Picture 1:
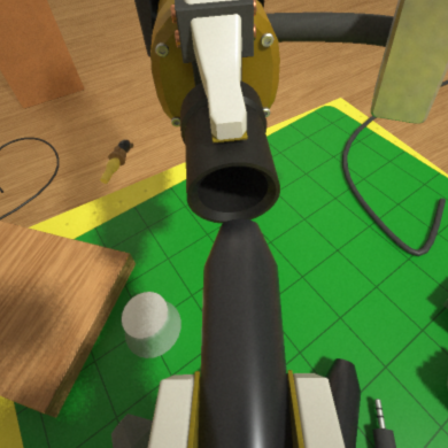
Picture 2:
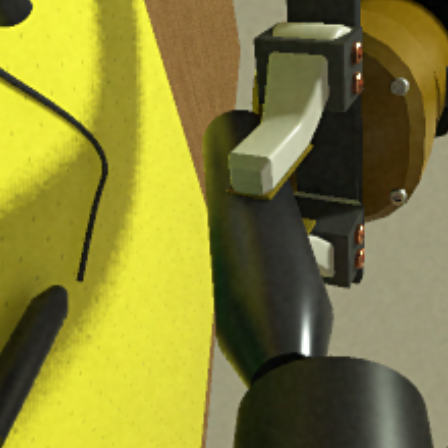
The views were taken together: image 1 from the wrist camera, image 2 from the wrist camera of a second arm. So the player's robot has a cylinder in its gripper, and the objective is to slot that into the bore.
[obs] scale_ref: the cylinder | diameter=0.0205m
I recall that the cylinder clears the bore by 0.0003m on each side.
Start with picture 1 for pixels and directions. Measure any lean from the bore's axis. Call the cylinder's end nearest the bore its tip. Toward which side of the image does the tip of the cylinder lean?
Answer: Right
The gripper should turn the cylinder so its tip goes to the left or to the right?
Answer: So the tip goes to the left.
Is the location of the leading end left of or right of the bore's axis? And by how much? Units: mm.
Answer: Right, 0.3 mm
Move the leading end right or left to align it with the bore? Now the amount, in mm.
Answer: Left, 0.3 mm
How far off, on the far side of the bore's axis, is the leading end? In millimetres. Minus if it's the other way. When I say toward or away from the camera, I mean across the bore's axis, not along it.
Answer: +6.8
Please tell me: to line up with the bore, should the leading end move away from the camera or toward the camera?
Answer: Toward
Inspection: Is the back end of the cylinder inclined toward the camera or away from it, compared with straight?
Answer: The back end is inclined 12° away from the camera.
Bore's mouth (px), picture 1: [233, 196]
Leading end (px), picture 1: [239, 226]
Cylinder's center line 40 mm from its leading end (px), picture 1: [243, 386]
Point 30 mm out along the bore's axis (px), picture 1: [248, 294]
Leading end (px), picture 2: [287, 381]
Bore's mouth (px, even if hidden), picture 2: [332, 421]
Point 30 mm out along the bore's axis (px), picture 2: [328, 274]
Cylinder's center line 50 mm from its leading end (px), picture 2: [252, 212]
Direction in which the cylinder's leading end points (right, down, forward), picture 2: [0.21, 0.35, -0.91]
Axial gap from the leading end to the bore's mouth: 6.3 mm
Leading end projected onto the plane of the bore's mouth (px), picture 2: [285, 419]
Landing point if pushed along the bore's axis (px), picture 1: [237, 209]
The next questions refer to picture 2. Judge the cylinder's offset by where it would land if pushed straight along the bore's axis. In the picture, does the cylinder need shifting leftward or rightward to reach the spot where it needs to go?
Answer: It needs shifting rightward.
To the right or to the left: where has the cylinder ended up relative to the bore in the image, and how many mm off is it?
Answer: To the left, 6.8 mm
